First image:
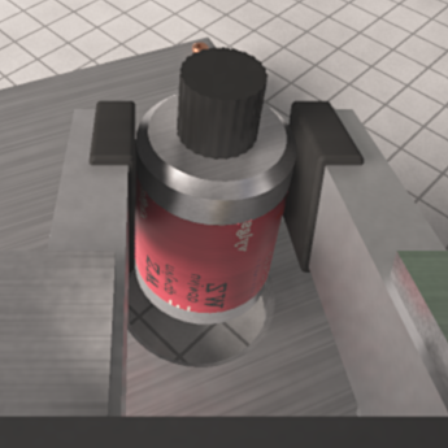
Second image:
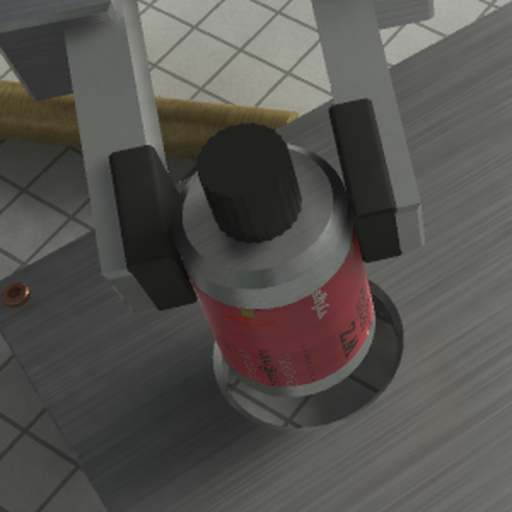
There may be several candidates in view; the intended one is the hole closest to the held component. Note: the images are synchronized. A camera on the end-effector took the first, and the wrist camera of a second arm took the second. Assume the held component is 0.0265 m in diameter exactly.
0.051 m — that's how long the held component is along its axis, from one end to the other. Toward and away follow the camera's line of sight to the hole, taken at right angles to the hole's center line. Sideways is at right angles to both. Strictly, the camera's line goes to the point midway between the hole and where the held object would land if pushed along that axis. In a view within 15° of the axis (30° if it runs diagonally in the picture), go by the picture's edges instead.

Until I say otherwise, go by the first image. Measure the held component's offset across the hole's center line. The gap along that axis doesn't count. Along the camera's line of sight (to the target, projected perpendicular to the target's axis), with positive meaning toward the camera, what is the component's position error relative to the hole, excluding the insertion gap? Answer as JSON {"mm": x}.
{"mm": -1}

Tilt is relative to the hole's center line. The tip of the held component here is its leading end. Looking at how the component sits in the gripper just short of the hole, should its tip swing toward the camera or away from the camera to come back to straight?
Its tip should swing 3° away from the camera.

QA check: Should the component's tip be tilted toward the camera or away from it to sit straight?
The tip should be tilted 3° away from the camera.

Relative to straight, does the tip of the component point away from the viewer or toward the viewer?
toward
